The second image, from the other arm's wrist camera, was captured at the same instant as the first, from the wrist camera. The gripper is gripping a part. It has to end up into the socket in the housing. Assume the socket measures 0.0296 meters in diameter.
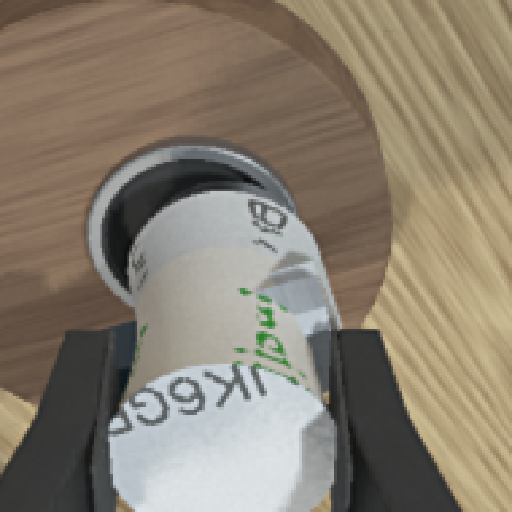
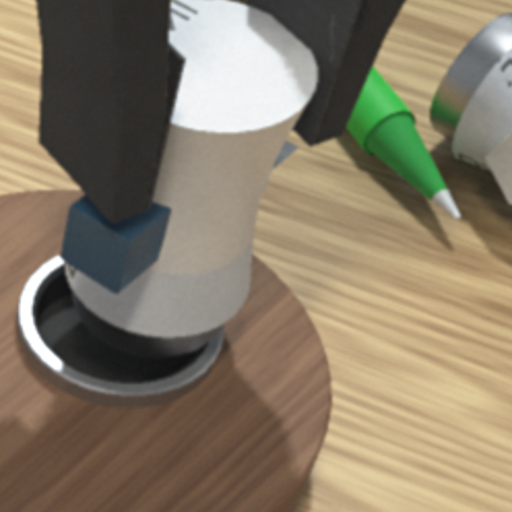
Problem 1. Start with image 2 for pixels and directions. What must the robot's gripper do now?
Move the part 4.1 mm to the left and 3.3 mm toward the viewer. Then push it straight in.
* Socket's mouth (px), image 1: [194, 241]
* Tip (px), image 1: [225, 247]
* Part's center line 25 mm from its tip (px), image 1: [224, 336]
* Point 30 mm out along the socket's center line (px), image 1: [188, 349]
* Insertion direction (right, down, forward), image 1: [-0.02, -0.56, 0.83]
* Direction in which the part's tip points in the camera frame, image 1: [-0.02, -0.56, 0.83]
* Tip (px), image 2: [148, 303]
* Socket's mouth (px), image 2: [120, 315]
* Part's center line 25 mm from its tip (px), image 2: [175, 196]
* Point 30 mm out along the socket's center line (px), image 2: [151, 186]
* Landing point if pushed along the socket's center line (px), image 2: [147, 307]
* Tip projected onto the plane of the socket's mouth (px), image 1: [225, 243]
